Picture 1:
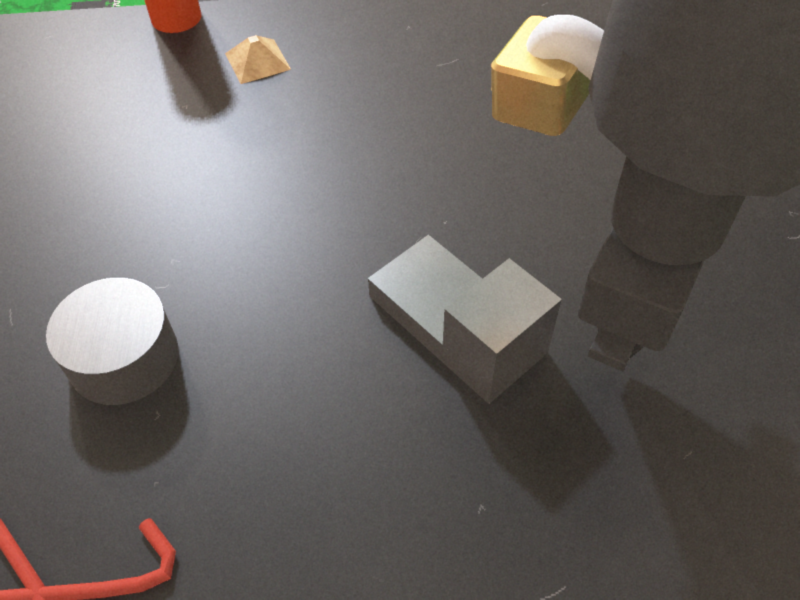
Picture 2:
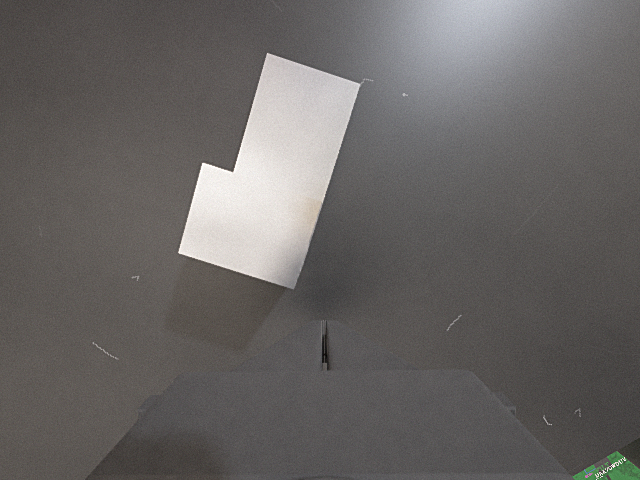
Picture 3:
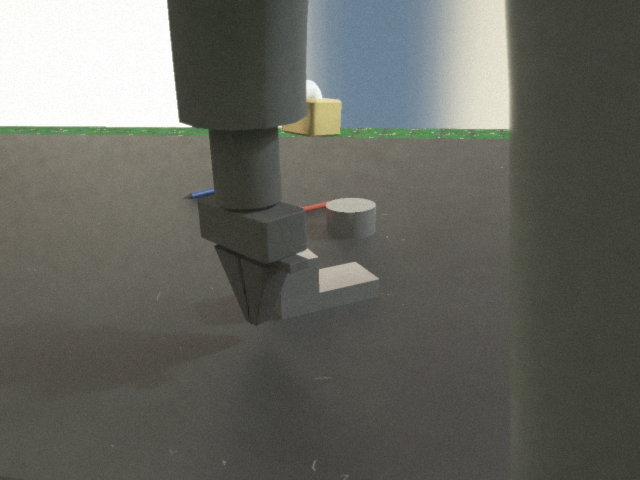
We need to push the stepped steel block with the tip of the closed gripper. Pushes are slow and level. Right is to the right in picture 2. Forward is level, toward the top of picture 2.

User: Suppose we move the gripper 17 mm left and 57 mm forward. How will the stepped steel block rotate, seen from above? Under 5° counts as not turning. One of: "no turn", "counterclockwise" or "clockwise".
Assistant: no turn
